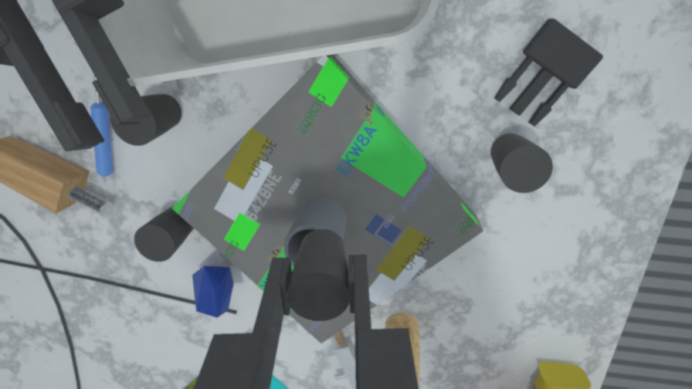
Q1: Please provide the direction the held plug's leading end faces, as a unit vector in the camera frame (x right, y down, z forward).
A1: [0.01, -0.47, 0.88]
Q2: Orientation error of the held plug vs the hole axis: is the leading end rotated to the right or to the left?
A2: left
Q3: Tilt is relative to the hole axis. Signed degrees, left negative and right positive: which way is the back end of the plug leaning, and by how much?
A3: +7°
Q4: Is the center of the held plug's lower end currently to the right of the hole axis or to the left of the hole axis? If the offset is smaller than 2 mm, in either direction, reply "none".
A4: right
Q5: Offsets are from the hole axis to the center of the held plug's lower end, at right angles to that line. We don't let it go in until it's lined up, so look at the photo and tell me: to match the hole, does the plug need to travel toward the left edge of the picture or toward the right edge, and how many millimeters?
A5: Toward the left edge, 4.6 mm
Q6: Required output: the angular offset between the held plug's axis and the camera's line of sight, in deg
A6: 35°
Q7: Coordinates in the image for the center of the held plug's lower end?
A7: (323, 247)
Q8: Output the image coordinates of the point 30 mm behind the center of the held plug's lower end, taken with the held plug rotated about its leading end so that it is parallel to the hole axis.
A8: (310, 287)
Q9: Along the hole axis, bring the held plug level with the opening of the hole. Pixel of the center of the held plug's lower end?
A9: (326, 236)
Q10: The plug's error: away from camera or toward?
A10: Toward the camera.
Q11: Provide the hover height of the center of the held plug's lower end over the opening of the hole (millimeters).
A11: 10.5 mm
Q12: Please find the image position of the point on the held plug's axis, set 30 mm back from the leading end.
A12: (318, 294)
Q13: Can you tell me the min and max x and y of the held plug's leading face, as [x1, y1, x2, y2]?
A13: [301, 229, 344, 265]
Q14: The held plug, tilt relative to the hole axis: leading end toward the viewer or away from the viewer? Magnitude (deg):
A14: toward, 4°
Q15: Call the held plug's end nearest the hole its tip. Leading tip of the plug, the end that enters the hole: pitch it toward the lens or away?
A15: Away
